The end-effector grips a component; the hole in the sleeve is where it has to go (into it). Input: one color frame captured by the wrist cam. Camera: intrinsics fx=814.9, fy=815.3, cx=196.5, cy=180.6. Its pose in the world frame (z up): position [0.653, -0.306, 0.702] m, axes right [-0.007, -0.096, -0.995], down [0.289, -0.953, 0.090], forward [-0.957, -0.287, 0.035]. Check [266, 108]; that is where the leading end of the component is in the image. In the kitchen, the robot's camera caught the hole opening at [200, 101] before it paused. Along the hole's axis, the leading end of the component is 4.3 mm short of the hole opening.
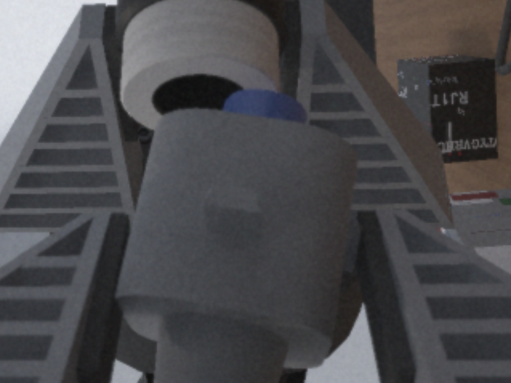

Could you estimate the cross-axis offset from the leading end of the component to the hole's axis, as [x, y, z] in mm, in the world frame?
[-3.7, -2.5, 9.9]

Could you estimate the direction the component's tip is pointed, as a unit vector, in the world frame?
[-0.60, 0.75, -0.26]

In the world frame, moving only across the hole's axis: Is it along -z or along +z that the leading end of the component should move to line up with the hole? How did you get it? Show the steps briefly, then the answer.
Move right ≈ -9.8 mm, along [0.03, -0.07, -1.00]
Move to the far side ≈ 4.7 mm, along [-0.73, -0.69, 0.03]
z: -9.8 × -1.0 + 4.7 × 0.03 = 9.9 mm
Final answer: +z

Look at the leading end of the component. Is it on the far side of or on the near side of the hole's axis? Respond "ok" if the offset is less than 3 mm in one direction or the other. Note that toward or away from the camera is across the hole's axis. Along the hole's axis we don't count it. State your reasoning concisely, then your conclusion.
Tip at [266, 108], hole at [200, 101]
Gap along the axis ≈ 4.3 mm
Pushed straight in, it lands at [265, 83]
Its miss has a component of 16.8 px to the near side
Scale that way ≈ 3.61 px/mm
Offset = 16.8 / 3.61 = 4.7 mm
Final answer: Near side

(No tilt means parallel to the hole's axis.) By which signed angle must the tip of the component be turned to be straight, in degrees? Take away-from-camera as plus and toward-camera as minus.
+5°

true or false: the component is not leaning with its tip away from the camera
true

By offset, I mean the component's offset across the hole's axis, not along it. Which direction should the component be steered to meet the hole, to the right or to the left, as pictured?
It should be steered to the left.

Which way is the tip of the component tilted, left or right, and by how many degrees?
Right, 11 degrees

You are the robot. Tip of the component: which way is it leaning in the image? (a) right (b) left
a

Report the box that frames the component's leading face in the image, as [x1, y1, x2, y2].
[227, 89, 305, 126]

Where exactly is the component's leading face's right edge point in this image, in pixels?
[305, 114]

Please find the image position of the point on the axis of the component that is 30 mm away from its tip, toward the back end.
[228, 309]

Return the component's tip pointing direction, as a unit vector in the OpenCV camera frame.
[0.20, -0.92, 0.35]

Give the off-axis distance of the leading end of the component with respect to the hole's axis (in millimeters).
10.9 mm
